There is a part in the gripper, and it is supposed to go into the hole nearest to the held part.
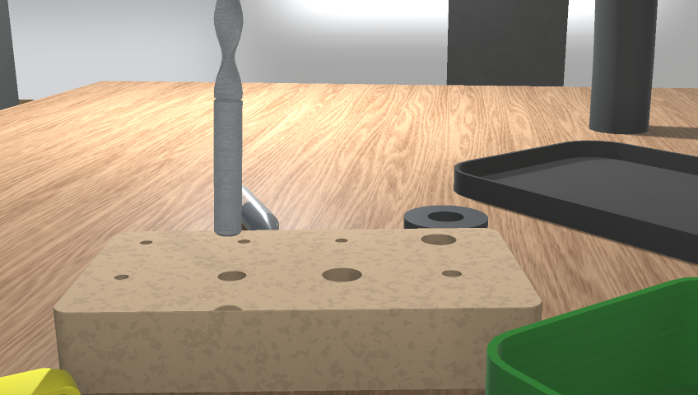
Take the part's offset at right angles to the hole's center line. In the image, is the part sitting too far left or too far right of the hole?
Left

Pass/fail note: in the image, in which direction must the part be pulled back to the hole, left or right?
Right

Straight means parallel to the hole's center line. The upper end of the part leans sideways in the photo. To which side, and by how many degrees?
Right, 3°

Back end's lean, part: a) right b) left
a
